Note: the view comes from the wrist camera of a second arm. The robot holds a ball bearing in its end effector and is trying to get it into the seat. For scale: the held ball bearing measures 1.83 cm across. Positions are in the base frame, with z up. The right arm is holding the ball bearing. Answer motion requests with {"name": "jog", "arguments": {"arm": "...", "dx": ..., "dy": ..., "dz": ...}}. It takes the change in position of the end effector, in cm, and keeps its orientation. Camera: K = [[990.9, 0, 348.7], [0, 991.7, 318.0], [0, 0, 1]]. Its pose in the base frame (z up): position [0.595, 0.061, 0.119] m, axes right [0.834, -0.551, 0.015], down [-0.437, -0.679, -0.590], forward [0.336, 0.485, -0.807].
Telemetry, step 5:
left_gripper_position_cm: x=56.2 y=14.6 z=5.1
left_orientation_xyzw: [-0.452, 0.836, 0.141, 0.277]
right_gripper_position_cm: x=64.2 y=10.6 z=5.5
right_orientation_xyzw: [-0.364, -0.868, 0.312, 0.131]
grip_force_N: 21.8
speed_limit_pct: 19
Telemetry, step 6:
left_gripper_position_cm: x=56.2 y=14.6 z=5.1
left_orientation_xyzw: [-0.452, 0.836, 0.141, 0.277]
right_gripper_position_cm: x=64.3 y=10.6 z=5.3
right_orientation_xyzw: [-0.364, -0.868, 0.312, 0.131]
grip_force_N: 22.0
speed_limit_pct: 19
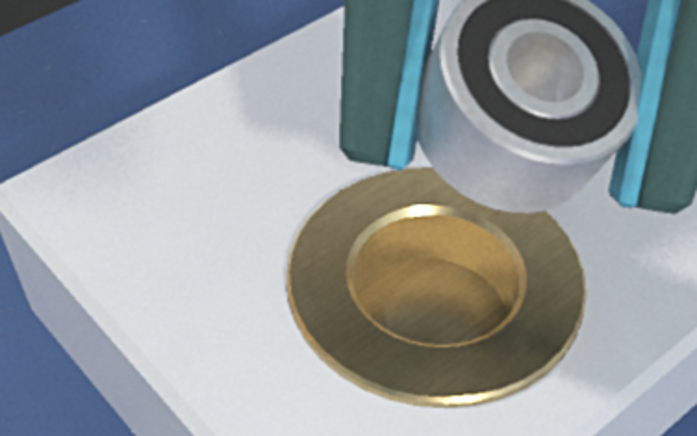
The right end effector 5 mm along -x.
{"name": "jog", "arguments": {"arm": "right", "dx": -0.5, "dy": 0.0, "dz": 0.0}}

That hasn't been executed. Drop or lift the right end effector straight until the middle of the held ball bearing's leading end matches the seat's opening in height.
{"name": "jog", "arguments": {"arm": "right", "dx": 0.0, "dy": 0.0, "dz": -2.5}}
